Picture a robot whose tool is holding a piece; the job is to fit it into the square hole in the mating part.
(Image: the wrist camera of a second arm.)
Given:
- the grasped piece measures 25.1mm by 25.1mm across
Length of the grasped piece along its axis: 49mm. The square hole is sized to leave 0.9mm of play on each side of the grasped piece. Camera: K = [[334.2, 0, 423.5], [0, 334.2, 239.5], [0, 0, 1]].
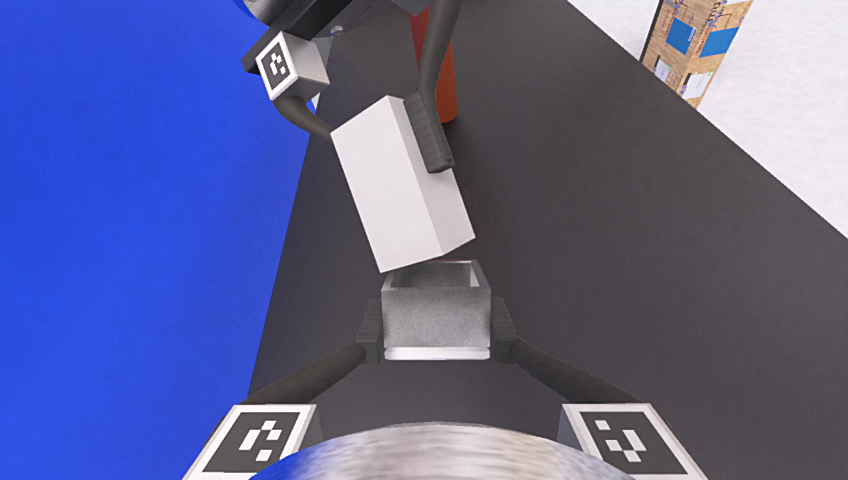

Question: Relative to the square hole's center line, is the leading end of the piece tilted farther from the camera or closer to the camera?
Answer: closer

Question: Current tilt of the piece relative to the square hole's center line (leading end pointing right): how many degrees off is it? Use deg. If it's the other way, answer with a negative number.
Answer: 18.2

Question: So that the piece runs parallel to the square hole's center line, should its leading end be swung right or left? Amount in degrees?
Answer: left, 18.2 degrees

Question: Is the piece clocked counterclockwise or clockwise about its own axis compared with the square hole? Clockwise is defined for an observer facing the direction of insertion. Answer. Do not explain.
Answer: clockwise

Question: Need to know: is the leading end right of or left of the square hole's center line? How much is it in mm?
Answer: left, 2 mm

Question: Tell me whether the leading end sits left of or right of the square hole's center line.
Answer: left

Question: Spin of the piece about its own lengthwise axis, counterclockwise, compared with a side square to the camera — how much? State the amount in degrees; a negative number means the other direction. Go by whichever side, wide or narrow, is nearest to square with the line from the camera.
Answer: -32.8

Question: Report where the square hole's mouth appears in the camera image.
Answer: (435, 272)

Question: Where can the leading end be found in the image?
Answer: (429, 254)

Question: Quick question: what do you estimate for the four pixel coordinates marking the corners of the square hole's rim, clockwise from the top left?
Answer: (400, 262), (470, 261), (480, 285), (391, 287)

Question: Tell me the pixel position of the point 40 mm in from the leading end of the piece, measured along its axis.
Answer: (390, 143)

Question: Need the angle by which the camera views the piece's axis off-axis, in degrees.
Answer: 85.2 degrees

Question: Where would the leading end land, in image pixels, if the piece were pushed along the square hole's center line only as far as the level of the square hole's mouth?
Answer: (429, 271)

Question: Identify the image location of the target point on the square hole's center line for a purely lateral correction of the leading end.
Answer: (435, 255)
